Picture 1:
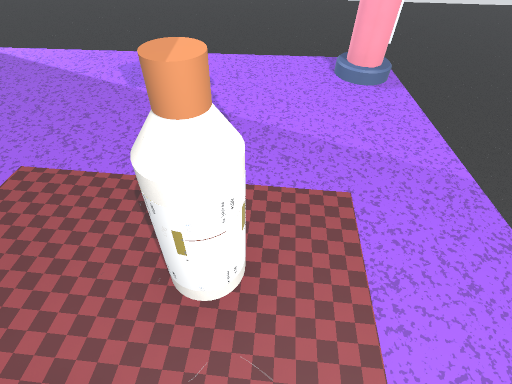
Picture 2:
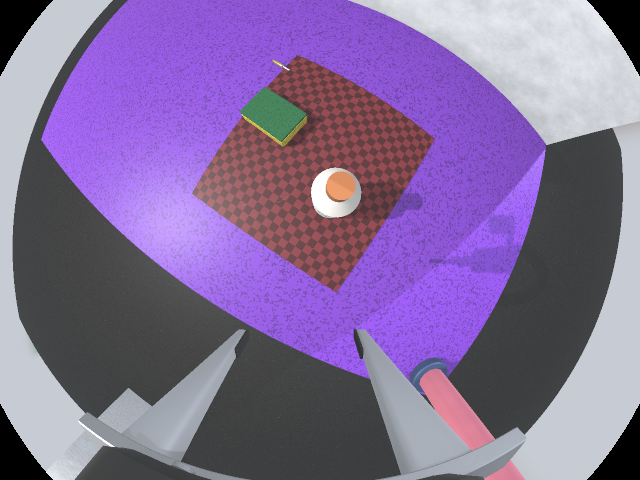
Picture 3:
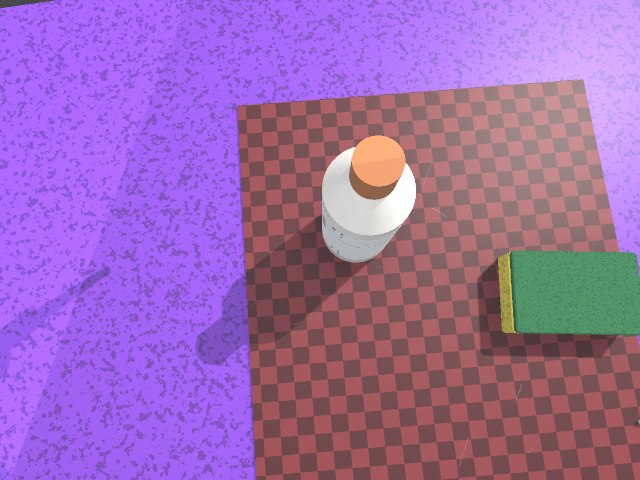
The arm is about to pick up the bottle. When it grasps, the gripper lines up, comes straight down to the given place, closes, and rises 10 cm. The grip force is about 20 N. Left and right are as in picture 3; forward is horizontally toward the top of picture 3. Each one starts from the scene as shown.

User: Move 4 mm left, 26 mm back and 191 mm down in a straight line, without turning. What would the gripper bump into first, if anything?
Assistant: Nothing

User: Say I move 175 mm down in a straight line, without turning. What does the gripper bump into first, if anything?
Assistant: Nothing

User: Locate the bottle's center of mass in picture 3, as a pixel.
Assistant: [362, 208]

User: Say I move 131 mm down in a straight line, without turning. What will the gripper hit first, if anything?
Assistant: Nothing

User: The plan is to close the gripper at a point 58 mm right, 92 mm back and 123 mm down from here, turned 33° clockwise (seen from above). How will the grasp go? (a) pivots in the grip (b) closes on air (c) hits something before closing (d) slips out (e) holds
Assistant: c

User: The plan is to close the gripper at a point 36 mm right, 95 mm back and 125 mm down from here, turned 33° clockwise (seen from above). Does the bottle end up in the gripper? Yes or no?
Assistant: Yes

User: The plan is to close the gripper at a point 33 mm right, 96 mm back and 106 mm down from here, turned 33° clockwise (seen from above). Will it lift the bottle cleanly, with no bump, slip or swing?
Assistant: Yes

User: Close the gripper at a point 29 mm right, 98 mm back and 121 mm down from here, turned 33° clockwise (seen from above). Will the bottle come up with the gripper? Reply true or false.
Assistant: true

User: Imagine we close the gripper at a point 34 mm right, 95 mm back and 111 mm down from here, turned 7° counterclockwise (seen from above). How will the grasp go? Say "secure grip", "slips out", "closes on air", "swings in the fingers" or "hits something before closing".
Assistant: secure grip

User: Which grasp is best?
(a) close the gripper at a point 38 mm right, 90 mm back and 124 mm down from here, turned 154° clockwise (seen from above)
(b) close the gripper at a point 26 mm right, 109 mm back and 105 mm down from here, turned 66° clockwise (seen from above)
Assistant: (a)

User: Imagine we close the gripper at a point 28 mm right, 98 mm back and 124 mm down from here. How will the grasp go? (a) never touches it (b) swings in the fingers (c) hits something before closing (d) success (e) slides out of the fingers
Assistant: d
